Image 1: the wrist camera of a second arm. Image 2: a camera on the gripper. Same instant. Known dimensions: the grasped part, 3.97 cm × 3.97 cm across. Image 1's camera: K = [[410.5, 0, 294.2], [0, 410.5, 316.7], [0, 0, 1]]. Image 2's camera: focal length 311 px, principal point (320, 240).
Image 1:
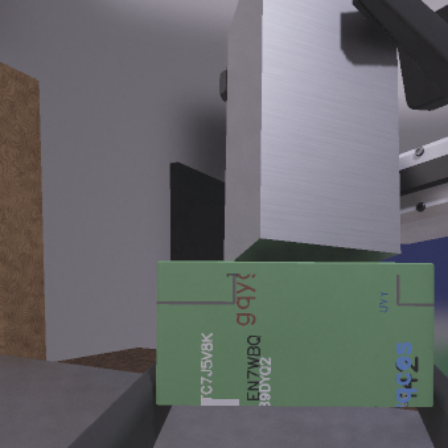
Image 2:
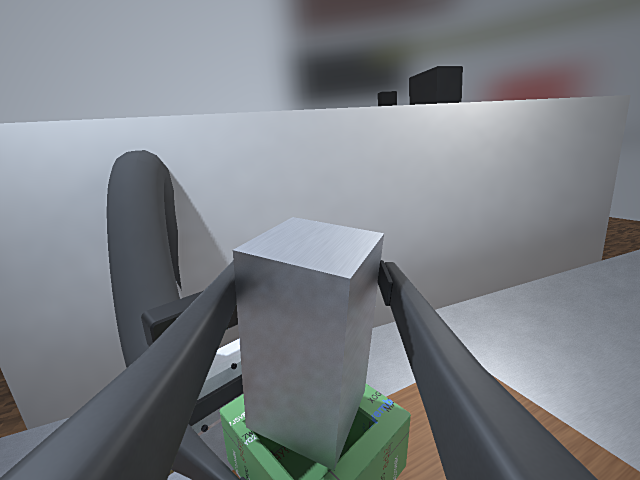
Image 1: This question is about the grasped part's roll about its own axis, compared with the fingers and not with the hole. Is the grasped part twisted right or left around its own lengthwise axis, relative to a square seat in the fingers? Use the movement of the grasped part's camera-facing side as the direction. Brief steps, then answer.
Across its tip, its midline runs from (239, 256) to (362, 267)
Square in the fingers, that would run from (253, 250) to (344, 271)
So it's rolled about 24° left
Answer: Left

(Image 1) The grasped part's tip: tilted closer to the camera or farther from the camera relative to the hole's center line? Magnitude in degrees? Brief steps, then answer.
Tip at (304, 262)
50 mm back along its center line: (304, 101)
If it were straight, that would be at (305, 94)
The difference has a component of 7.3 px farther from the camera
At about 1.76 px/mm, that's 7.3 / 1.76 = 4.1 mm
Its back end leans asin(4.1 / 50) = 5° that way, so its tip points closer to the camera
Answer: Closer, 5 deg

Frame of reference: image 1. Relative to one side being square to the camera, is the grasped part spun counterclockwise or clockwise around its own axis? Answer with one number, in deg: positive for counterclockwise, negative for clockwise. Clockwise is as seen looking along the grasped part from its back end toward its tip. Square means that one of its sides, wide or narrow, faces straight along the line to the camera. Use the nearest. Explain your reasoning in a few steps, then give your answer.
Across its tip, its midline runs from (239, 256) to (362, 267)
Square to the camera, that would run from (237, 262) to (371, 262)
So it's rolled about 23° counterclockwise
Answer: 23

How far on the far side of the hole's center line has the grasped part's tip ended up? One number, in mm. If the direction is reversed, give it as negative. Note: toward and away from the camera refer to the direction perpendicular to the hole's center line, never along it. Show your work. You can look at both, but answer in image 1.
Image 1: tip at (304, 262), hole at (310, 277)
Image 2: tip at (309, 408), hole at (309, 421)
Let g be the gap along the axis, d the offset away from image 1's camera, and s the offset to the right in image 1
s ≈ -1.9 mm
In image 1 it looks 4.5 mm out along the axis: 1.0 g - 0.1 d = 4.5
In image 2 it looks 0.1 mm across the axis (right is positive): 0.62 d - 0.79 s = 0.1
Solving: g = 4.3 mm, d = -2.3 mm
Answer: -2.3

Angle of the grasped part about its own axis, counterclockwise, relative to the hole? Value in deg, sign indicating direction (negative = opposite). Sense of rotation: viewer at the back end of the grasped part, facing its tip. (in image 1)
22

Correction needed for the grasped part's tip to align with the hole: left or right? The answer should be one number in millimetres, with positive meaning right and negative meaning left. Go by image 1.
1.9

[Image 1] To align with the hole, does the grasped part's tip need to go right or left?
Right
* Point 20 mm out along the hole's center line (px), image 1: (311, 211)
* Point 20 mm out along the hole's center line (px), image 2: (308, 385)
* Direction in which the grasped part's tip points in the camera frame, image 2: [-0.04, 0.93, 0.38]
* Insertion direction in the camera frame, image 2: [0.02, 0.95, 0.32]
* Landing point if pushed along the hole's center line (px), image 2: (309, 415)
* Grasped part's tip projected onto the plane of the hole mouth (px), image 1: (304, 276)
